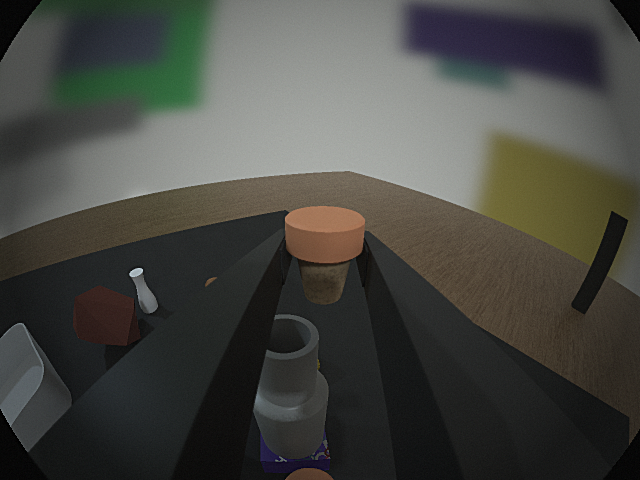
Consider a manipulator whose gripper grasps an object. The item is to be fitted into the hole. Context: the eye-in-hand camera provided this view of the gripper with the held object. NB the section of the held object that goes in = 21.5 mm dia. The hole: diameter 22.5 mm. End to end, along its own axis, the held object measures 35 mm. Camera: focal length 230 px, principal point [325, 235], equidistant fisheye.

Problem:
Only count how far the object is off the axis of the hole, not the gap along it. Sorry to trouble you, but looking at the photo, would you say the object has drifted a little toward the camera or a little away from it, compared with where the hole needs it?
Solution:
away
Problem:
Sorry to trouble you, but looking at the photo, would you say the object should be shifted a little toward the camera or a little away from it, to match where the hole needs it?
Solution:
toward
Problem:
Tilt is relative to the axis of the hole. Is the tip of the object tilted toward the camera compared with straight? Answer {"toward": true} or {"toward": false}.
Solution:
{"toward": false}
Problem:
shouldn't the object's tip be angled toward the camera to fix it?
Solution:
yes
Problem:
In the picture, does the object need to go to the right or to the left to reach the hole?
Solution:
It needs to go to the left.
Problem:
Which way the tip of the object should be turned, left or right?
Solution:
It should be turned to the left.
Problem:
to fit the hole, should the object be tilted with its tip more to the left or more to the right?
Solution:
left
